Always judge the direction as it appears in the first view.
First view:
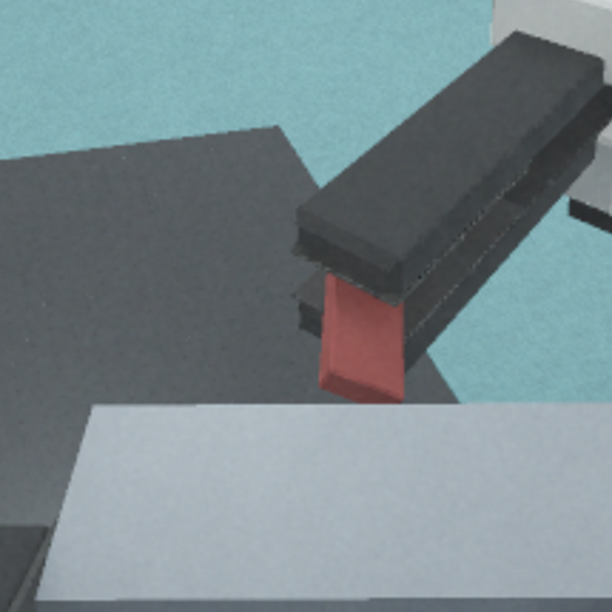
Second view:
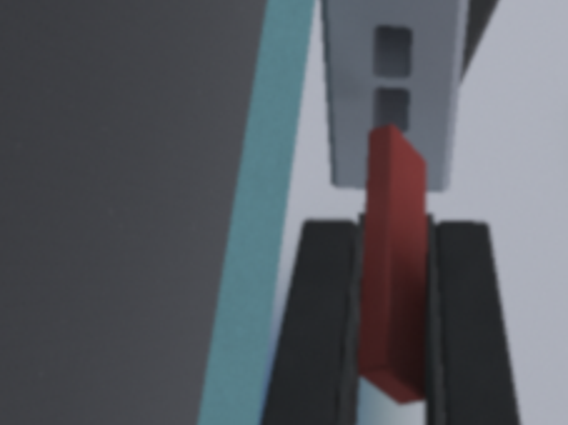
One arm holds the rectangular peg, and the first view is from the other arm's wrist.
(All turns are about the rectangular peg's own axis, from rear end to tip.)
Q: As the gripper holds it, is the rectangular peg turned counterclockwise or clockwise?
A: Clockwise
